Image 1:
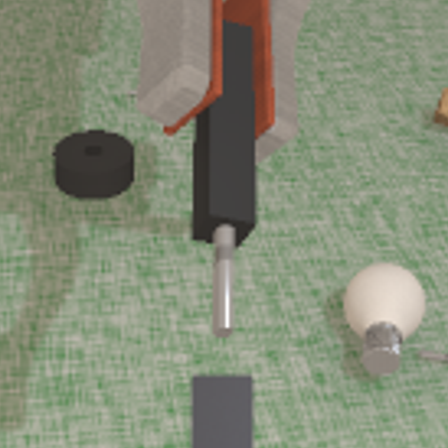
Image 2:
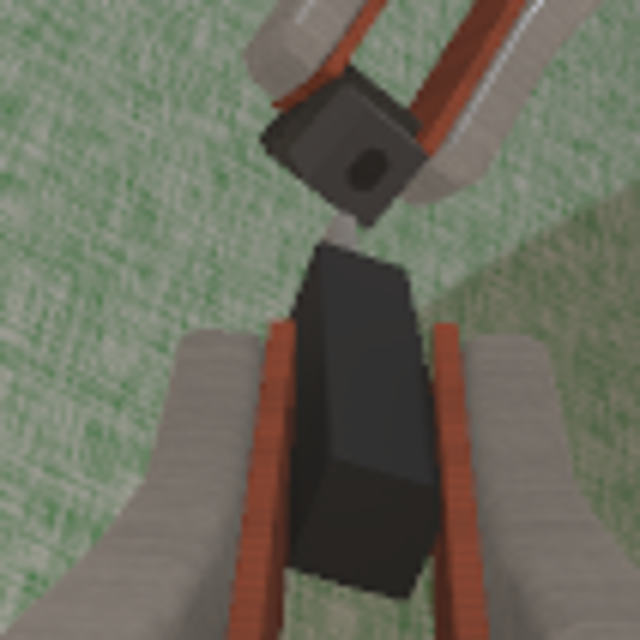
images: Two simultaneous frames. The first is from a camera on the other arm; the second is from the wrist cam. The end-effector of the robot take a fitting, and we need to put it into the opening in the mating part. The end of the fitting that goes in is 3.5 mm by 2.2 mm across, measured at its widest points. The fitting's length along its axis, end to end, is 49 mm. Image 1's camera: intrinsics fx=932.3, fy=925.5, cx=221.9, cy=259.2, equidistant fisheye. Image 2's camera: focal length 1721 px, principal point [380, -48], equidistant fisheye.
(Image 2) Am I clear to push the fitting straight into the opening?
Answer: Not yet. Tilt the fitting's back end 4.9° right and 5.6° up in the image, pivoting on its leading end. Turn it 20.4° clockwise, as seen from its back end. Shift the fitting 3 mm right and 4 mm up in the image. Then slide it straight in.
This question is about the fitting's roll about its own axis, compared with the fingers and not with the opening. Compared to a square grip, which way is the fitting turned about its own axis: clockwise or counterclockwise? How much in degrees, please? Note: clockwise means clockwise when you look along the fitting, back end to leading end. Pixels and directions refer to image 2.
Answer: Hard to tell from this view: probably between 41.0° clockwise and 7.0° clockwise. I'd look again from closer, or from another side.
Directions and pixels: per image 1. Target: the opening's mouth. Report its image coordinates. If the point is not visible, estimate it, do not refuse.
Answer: [222, 382]
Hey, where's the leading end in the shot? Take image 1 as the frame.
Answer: [223, 332]
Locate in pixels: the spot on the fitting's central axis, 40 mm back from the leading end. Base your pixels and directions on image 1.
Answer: [224, 81]
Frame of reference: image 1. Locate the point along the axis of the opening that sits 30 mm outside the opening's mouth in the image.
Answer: [222, 153]
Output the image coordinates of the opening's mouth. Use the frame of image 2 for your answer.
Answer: [367, 170]
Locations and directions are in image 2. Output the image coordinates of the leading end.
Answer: [339, 233]
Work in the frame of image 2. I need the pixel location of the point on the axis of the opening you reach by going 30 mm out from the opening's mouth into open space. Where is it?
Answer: [429, 254]
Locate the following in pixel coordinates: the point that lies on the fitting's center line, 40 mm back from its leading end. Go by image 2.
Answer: [362, 456]
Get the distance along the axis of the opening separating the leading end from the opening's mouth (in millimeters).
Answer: 8 mm
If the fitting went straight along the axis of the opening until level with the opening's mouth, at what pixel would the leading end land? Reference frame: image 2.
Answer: [328, 213]
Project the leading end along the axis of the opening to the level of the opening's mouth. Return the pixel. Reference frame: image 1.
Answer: [223, 391]
